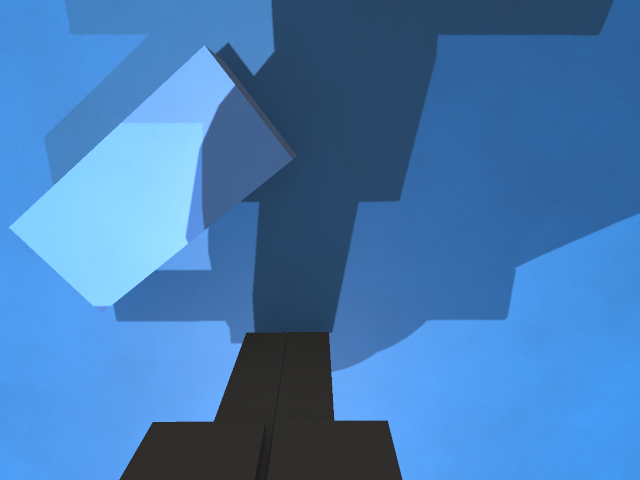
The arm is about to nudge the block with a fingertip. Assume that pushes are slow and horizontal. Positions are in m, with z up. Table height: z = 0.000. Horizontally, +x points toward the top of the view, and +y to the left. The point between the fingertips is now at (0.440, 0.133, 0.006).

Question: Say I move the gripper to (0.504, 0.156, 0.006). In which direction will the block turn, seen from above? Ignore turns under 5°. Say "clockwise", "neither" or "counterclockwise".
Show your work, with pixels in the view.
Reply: The push goes from (288, 346) to (202, 154).
In the view, it goes mostly up.
The center of mass is at (162, 189). Projected to the push's height, it's at (167, 187).
The push's line passes right of the center of mass.
Pushing up, right of the center of mass, turns it counterclockwise.
Answer: counterclockwise
